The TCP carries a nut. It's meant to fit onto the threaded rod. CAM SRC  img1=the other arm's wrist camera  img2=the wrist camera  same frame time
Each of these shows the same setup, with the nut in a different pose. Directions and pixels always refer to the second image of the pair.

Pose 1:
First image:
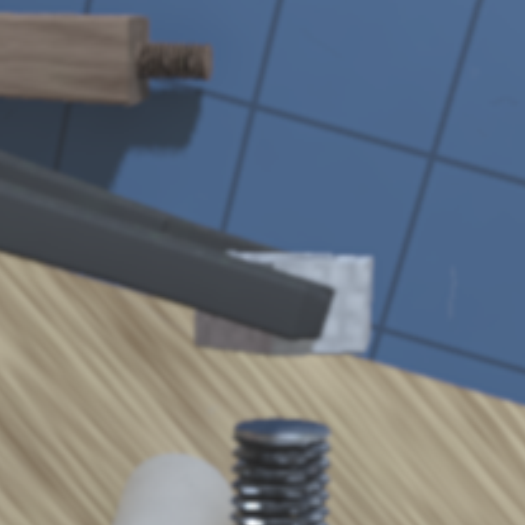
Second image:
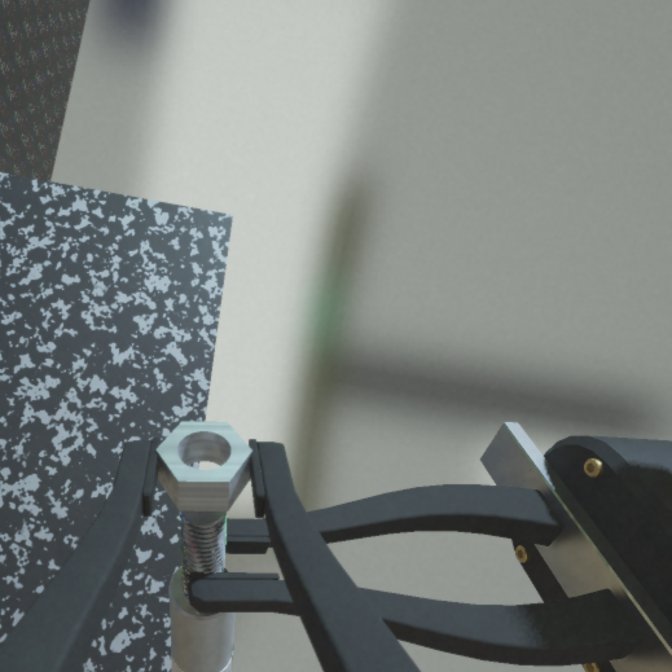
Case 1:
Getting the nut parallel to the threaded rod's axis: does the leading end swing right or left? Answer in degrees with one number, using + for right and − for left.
0.0
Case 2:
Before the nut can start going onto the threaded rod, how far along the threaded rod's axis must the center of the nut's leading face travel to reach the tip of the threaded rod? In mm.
8.0 mm

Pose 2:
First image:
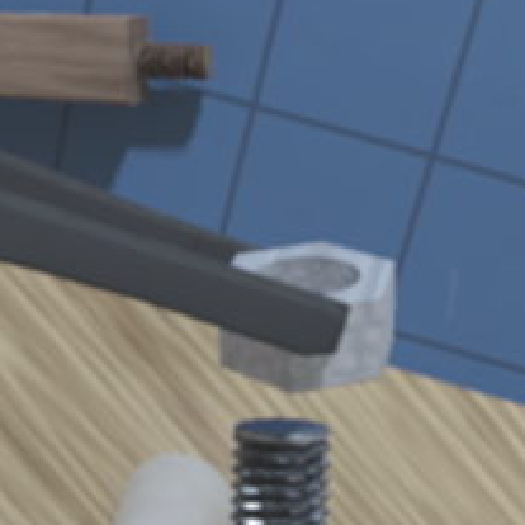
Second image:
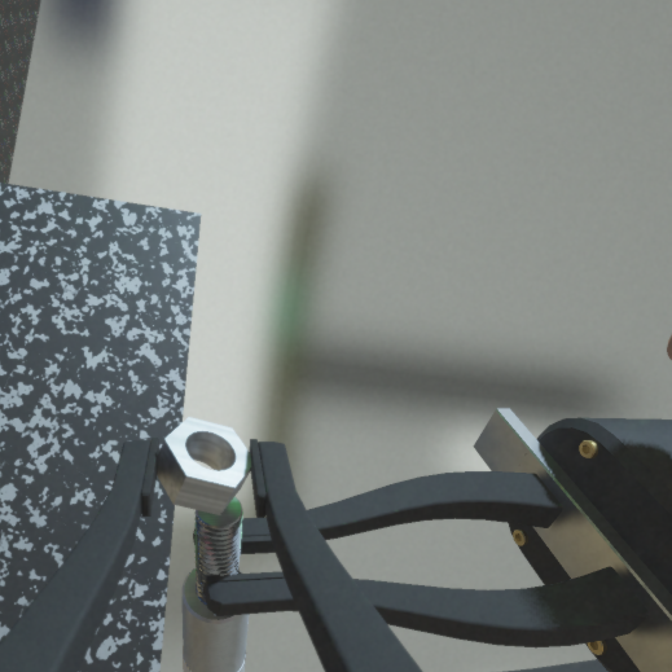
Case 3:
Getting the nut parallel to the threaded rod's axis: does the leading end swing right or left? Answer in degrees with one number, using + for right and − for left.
18.5
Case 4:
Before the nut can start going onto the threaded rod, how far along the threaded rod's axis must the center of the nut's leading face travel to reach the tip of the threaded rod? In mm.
6.6 mm

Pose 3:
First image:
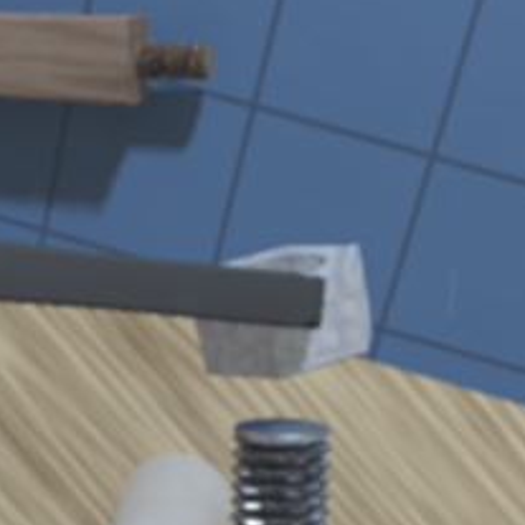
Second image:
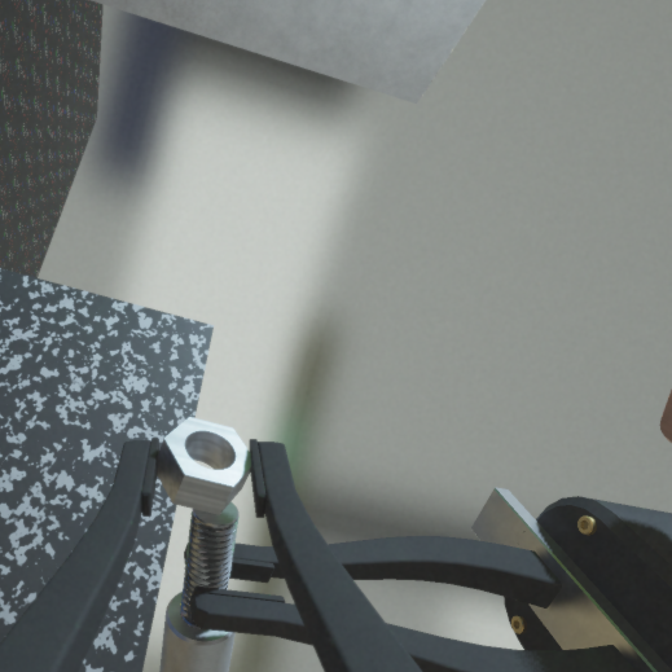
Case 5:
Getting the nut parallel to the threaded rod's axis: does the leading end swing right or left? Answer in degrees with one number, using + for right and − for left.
12.6
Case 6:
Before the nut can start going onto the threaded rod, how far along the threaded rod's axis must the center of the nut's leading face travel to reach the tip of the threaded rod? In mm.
7.0 mm

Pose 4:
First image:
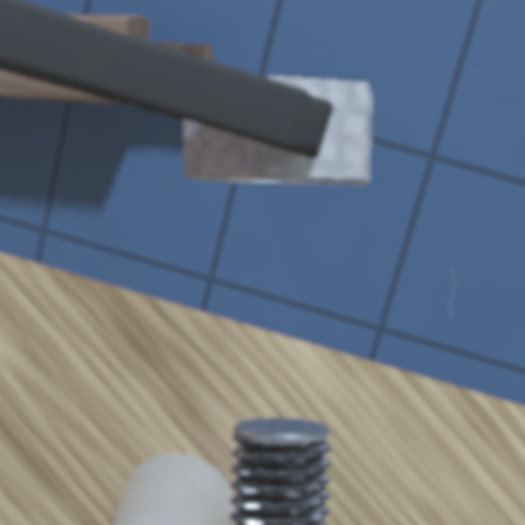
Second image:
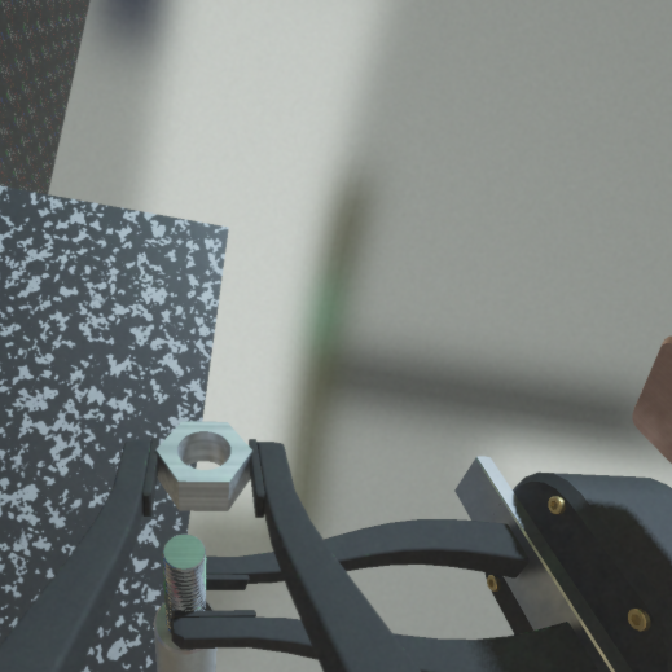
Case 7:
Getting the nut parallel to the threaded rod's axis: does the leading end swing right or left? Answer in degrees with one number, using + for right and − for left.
0.0
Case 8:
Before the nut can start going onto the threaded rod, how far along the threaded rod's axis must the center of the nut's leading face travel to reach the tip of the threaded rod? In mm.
23.5 mm

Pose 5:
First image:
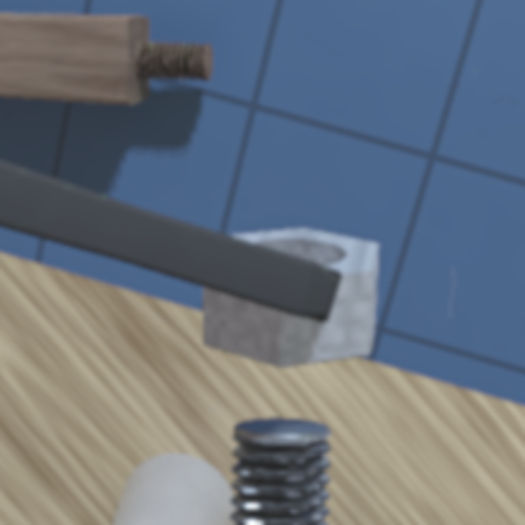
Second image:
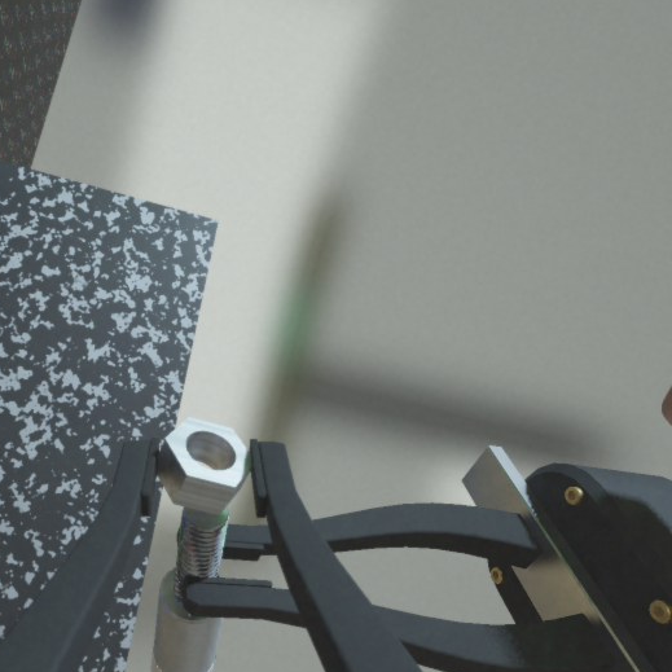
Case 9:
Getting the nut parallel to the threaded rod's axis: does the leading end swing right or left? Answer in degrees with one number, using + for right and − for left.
13.5
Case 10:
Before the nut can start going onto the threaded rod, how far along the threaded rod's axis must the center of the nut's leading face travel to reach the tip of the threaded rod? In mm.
8.6 mm
